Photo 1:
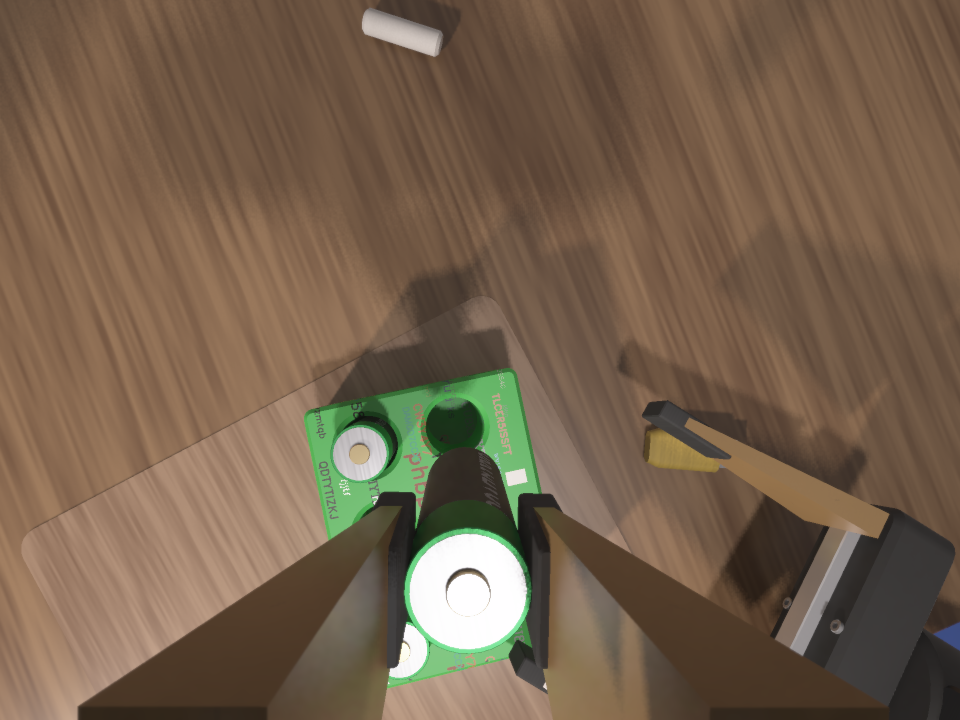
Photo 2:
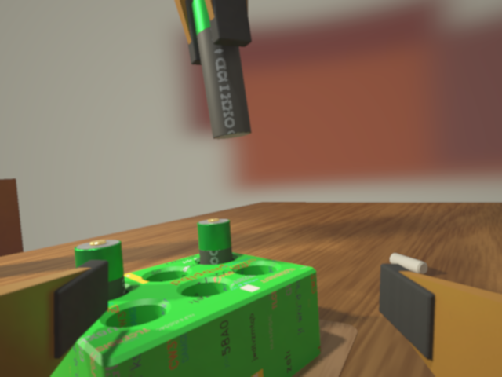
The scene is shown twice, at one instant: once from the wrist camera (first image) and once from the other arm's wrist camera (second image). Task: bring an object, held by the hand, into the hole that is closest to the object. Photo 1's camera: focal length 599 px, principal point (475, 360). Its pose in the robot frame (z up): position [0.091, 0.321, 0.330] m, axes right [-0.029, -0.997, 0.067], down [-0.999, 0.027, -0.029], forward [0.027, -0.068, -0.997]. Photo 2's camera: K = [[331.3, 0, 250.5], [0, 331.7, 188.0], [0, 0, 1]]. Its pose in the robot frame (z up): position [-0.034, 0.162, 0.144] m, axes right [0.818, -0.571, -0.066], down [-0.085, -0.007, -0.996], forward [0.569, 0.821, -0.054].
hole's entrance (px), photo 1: (455, 427)
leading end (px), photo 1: (464, 484)
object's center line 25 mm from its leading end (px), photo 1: (465, 510)
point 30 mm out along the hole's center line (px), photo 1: (458, 434)
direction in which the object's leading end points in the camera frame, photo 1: [-0.03, -0.04, 1.00]
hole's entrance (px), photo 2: (256, 267)
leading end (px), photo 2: (232, 136)
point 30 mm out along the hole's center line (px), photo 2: (252, 215)
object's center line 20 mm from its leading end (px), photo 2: (226, 98)
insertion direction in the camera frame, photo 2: [0.07, 1.00, 0.05]
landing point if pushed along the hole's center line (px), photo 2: (241, 271)
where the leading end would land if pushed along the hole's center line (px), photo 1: (455, 451)
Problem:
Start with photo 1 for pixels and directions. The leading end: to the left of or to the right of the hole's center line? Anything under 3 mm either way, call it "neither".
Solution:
neither
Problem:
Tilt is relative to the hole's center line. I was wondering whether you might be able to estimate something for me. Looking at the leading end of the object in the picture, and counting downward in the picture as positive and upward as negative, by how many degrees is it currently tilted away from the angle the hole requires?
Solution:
-4°
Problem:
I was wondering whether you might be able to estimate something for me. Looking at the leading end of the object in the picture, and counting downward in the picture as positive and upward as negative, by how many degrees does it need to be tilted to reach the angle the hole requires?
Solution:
+4°
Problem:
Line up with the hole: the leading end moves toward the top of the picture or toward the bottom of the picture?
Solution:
up
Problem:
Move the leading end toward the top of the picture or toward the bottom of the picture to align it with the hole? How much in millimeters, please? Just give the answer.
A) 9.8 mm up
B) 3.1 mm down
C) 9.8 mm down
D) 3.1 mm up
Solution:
A
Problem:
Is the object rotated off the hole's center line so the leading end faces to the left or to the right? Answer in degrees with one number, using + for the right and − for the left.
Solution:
2
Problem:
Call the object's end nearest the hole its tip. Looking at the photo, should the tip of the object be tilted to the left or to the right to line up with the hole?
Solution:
To the left.
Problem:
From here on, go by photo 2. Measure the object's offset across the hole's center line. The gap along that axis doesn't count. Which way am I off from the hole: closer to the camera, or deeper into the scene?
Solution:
Closer to the camera.
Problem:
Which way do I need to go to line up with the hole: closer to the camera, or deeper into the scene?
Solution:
Deeper into the scene.
